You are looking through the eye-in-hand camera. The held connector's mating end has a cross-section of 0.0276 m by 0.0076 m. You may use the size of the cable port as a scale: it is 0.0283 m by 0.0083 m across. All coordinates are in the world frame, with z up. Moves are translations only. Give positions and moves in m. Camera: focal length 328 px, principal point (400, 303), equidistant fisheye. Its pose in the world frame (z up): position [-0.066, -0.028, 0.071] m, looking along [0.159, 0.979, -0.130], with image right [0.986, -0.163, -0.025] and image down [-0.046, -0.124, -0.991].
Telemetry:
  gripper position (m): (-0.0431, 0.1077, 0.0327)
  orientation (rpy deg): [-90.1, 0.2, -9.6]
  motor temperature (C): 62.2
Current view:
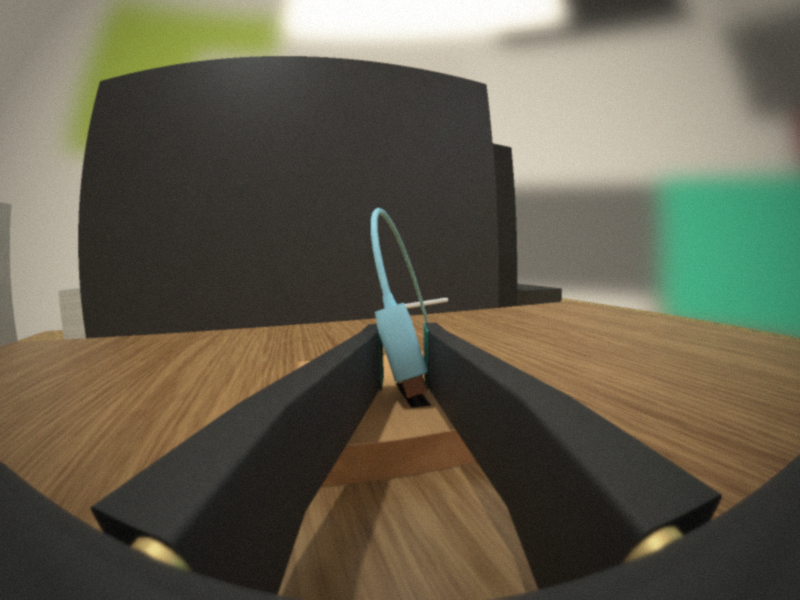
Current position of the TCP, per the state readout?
(-0.0431, 0.1077, 0.0327)
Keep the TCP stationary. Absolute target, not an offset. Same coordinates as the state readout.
(-0.0431, 0.1077, 0.0327)
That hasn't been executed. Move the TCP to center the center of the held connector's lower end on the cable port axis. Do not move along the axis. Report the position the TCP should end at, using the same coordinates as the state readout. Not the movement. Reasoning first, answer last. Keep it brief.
Now at (-0.0431, 0.1077, 0.0327)
Move by (-0.0017, 0.0021, 0.0000)
x: -0.0431 - 0.0017 = -0.0448
y: 0.1077 + 0.0021 = 0.1098
z: 0.0327 + 0.0000 = 0.0327
Answer: (-0.0448, 0.1098, 0.0327)
